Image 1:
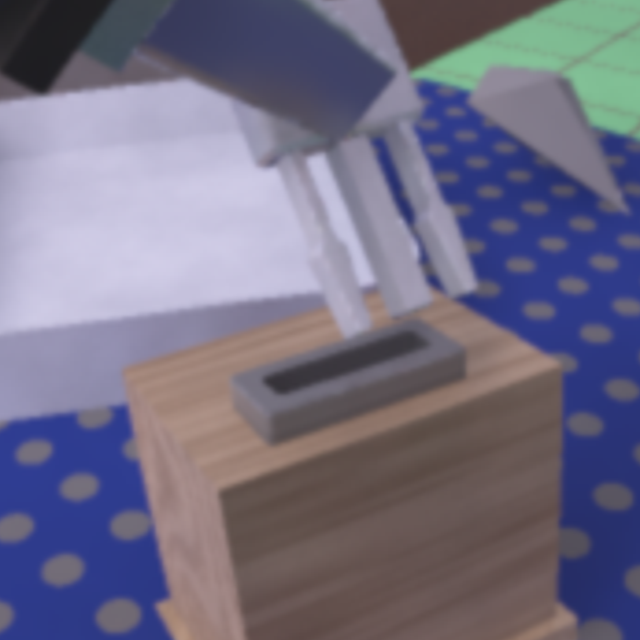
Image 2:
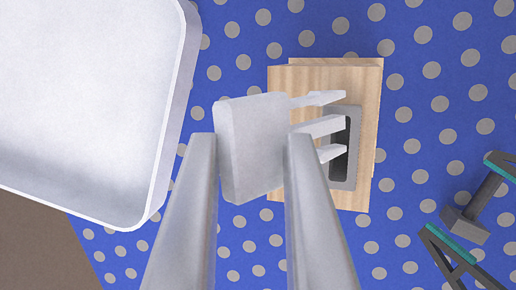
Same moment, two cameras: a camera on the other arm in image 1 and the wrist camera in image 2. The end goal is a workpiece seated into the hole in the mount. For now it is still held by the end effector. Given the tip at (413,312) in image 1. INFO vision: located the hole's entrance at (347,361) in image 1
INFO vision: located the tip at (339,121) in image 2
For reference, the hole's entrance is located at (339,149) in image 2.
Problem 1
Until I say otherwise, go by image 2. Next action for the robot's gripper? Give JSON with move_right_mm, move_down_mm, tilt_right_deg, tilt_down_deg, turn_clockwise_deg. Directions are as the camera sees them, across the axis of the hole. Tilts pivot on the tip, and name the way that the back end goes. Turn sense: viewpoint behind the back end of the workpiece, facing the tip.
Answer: {"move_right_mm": 0.2, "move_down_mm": 12.0, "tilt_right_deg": 32, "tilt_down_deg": -3, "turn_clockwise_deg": 4}
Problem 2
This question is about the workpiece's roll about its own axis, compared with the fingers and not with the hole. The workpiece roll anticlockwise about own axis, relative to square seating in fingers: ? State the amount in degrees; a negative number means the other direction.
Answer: 8
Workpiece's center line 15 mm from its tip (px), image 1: (376,222)
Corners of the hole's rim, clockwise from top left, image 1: (258,377), (410,329), (434,345), (278,396)
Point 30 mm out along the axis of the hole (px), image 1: (331,170)
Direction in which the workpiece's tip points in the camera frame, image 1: [0.37, 0.93, -0.01]
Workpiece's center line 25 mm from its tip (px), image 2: (292,135)
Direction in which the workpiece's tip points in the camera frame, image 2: [0.76, -0.22, 0.61]
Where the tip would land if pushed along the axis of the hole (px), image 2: (340,119)
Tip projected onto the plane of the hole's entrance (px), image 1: (414,338)
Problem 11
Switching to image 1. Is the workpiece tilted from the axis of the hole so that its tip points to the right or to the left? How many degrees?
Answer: 18 deg right
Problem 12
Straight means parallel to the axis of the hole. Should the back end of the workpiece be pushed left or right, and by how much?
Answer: Right, 18°
